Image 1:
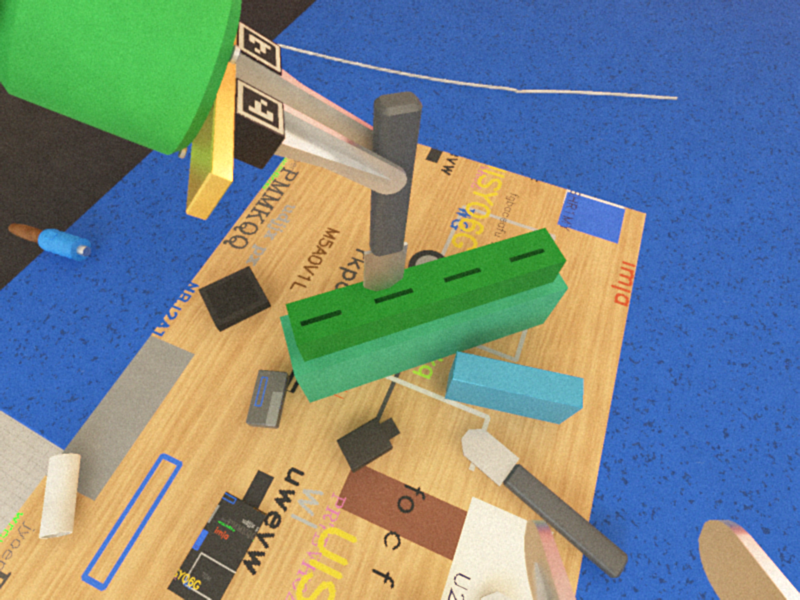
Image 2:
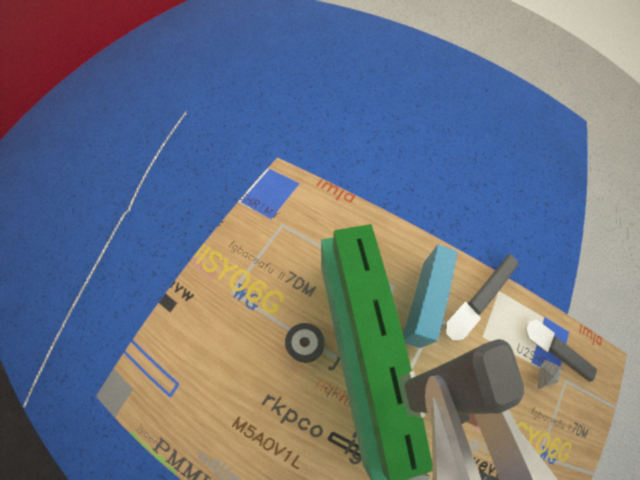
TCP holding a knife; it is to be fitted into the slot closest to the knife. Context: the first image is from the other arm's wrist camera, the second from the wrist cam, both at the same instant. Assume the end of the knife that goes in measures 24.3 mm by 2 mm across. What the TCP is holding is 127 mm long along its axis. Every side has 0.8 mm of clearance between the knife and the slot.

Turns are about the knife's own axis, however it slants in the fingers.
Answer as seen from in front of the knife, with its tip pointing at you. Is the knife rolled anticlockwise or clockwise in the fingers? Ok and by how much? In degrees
clockwise, 10.9°
